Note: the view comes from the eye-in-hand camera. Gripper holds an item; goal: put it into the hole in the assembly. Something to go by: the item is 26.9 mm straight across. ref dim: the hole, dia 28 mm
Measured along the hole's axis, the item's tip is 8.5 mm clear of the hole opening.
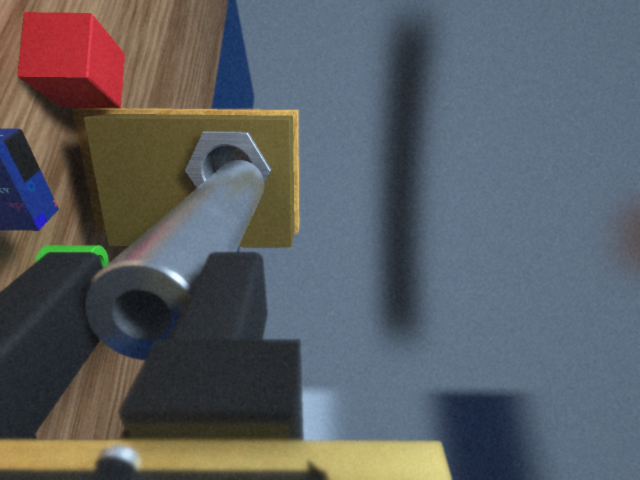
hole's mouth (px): (227, 170)
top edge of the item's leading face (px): (238, 159)
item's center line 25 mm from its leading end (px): (231, 195)
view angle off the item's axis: 16°
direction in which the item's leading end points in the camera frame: [-0.02, -0.35, 0.94]
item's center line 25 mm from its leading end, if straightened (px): (230, 195)
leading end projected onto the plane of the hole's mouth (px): (242, 180)

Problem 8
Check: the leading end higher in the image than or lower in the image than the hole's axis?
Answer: lower

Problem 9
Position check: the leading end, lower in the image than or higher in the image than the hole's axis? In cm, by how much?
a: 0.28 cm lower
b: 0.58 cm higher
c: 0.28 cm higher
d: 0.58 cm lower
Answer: d

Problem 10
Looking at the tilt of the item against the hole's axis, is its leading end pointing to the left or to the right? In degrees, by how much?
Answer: 1° left

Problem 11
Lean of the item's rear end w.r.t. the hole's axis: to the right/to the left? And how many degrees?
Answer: 1° right

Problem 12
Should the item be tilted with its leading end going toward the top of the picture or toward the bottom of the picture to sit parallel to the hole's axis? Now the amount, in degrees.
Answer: 0°
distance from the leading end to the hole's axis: 1.03 cm
